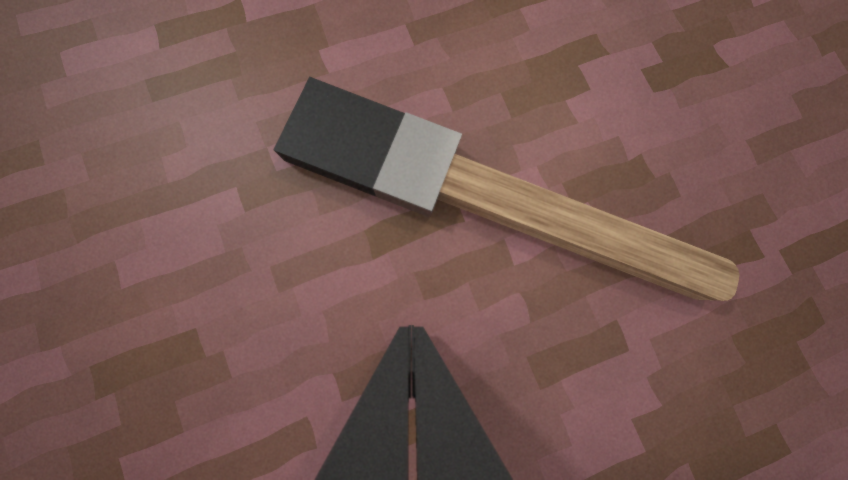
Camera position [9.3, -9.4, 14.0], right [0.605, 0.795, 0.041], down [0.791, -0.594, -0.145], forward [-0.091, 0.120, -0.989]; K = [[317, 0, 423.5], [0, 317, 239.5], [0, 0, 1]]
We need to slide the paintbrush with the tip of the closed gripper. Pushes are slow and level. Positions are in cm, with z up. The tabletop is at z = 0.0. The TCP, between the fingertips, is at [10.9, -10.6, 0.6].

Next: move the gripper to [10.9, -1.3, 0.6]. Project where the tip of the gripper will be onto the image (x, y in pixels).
[579, 202]

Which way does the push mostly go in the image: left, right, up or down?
right

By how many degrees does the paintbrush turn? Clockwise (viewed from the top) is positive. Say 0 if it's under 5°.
-14

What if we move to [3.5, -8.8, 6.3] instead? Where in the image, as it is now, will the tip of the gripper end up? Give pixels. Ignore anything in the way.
[294, 93]
